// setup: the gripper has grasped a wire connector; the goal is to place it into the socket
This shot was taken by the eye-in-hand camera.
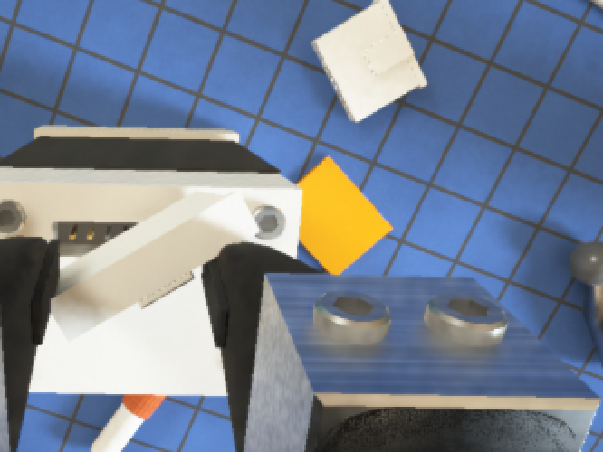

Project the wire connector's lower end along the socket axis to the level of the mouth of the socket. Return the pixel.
[134, 240]
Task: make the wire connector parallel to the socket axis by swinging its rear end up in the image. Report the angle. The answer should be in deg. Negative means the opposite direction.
-8
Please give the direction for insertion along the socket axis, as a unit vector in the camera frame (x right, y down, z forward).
[0.00, -0.27, 0.96]
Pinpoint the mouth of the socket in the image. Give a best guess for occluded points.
[134, 240]
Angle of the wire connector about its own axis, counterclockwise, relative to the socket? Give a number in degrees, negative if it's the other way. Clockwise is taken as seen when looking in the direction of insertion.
30
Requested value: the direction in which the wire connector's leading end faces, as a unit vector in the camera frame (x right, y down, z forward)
[-0.11, -0.13, 0.98]
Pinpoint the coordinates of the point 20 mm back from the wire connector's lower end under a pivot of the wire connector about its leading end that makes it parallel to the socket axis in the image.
[133, 283]
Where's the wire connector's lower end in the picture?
[134, 245]
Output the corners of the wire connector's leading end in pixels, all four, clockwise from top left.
[53, 273], [197, 189], [213, 218], [70, 301]
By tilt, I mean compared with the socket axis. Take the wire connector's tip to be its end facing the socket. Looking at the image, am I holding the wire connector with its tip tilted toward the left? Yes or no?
Yes
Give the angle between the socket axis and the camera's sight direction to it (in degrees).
14°
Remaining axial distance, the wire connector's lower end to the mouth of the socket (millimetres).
Hard to tell from nearly end-on: roughly 0 to 6 mm. A look from the side would settle it.
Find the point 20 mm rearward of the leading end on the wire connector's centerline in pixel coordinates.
[150, 263]
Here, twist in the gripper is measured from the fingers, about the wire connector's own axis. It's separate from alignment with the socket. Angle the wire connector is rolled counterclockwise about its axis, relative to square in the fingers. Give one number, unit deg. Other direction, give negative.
31
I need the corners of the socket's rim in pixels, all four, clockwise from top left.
[51, 221], [217, 224], [215, 260], [51, 256]
